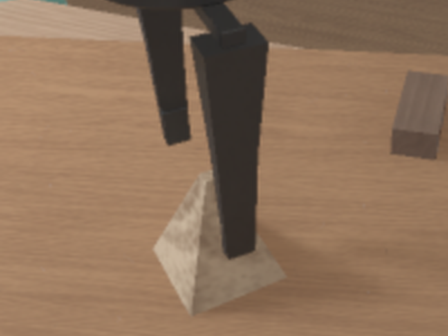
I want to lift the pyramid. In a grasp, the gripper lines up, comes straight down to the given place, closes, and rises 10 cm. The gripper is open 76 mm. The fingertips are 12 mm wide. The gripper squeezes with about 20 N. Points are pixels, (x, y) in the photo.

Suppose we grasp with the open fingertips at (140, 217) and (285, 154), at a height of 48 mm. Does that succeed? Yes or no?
Yes
